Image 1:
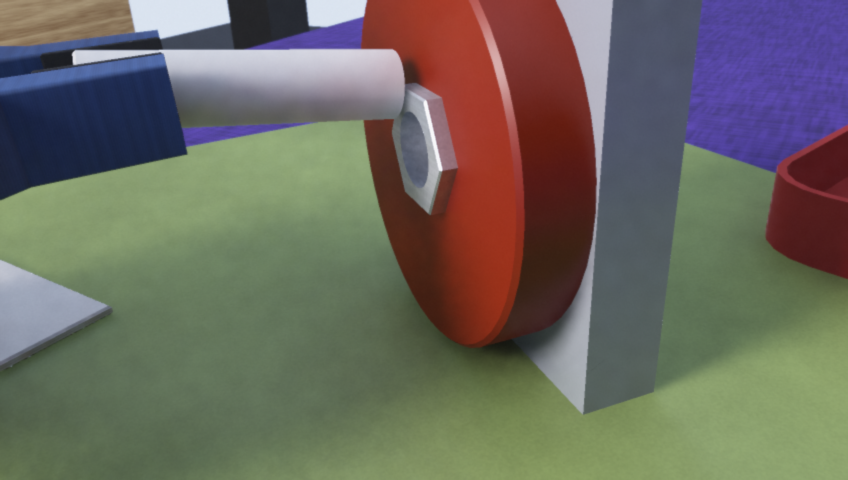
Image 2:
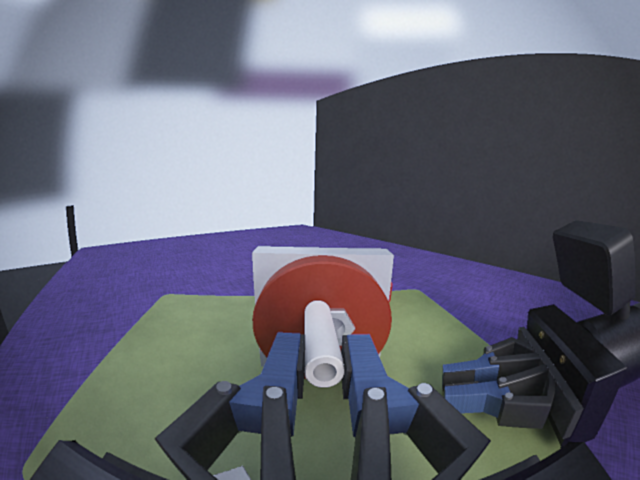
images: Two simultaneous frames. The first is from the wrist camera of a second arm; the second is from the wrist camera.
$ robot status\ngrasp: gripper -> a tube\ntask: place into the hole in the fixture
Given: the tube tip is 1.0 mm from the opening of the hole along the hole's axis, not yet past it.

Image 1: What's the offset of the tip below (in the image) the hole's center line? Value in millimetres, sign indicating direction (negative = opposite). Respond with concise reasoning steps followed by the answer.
Tip at (391, 84), hole at (413, 150)
Gap along the axis ≈ 1.0 mm
Pushed straight in, it lands at (396, 83)
Its miss has a component of 68.1 px toward the top of the picture
Scale that way ≈ 4.76 px/mm
Offset = 68.1 / 4.76 = 14.3 mm
Answer: -14.3
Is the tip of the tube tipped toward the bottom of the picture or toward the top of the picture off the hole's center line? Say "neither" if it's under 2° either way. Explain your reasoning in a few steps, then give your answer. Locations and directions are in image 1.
Tip at (391, 84)
30 mm back along its center line: (250, 87)
If it were straight, that would be at (251, 103)
The difference has a component of 15.3 px toward the top of the picture
At about 5.14 px/mm, that's 15.3 / 5.14 = 3.0 mm
Its rear end leans asin(3.0 / 30) = 6° that way, so its tip points toward the bottom of the picture
Answer: Down
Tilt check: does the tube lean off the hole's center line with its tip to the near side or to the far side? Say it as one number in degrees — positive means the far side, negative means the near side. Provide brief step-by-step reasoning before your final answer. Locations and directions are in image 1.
Tip at (391, 84)
30 mm back along its center line: (250, 87)
If it were straight, that would be at (251, 103)
The difference has a component of 1.2 px to the near side
At about 0.73 px/mm, that's 1.2 / 0.73 = 1.6 mm
Its rear end leans asin(1.6 / 30) = 3° that way, so its tip points to the far side
Answer: +3
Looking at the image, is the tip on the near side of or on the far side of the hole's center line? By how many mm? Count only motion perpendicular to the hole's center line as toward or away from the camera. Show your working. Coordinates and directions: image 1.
Image 1: tip at (391, 84), hole at (413, 150)
Image 2: tip at (317, 312), hole at (331, 329)
Let g be the gap along the axis, d the offset away from image 1's camera, and s the offset downward in image 1
s ≈ -14.3 mm
In image 1 it looks 2.3 mm out along the axis: 0.94 g + 0.33 d + 0.02 s = 2.3
In image 2 it looks -6.9 mm across the axis (right is positive): -0.99 d + 0.15 s = -6.9
Solving: g = 1.1 mm, d = 4.8 mm
Answer: Far side, 4.8 mm
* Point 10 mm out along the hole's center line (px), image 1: (368, 157)
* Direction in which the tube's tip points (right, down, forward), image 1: [0.92, -0.11, 0.39]
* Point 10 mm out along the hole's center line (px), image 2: (333, 338)
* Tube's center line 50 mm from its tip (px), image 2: (323, 357)
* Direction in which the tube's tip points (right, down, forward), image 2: [-0.05, -0.09, 0.99]
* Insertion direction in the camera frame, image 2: [-0.03, -0.20, 0.98]
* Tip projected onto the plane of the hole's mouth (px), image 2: (317, 311)
